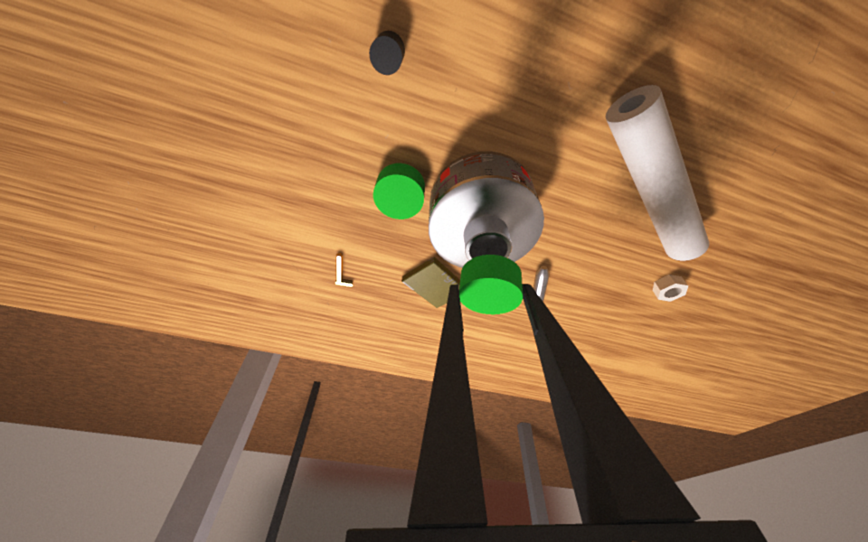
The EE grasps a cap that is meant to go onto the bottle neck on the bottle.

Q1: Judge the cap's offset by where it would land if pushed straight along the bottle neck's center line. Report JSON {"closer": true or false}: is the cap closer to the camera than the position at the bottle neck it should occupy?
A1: {"closer": false}
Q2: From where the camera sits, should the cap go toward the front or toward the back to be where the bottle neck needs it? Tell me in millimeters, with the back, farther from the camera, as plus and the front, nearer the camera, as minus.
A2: -3.3 mm
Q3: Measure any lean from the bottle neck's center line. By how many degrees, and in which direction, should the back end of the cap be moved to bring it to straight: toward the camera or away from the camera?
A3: 4°, toward the camera
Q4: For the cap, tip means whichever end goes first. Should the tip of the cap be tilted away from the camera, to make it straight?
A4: Yes
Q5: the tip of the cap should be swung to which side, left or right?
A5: left
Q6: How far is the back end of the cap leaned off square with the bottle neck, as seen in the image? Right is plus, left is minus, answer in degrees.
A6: -8°
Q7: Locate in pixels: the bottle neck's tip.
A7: (488, 250)
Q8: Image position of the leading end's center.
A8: (490, 274)
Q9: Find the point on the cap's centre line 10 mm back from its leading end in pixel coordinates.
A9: (490, 289)
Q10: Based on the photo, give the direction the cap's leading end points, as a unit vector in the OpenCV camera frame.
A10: [0.14, -0.77, 0.62]
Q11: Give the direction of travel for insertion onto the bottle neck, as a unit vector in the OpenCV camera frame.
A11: [0.03, -0.71, 0.71]
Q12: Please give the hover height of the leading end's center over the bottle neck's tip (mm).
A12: 15.2 mm
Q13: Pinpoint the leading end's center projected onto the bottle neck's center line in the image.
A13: (491, 269)
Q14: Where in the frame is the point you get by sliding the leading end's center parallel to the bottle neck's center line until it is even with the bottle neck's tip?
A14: (487, 254)
